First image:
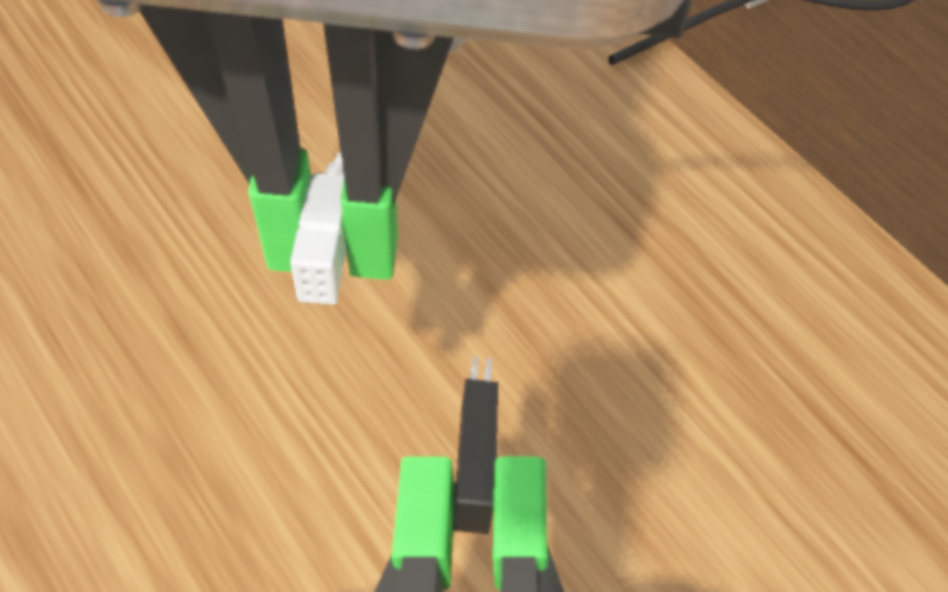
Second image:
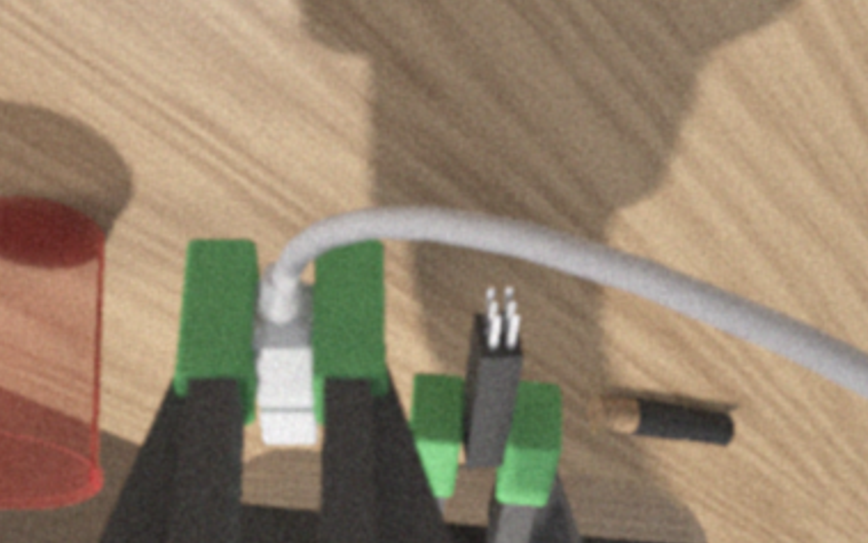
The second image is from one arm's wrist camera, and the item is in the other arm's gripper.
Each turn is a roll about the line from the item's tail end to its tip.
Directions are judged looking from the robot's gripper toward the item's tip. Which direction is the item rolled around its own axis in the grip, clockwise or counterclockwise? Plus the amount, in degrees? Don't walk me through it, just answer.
9° clockwise
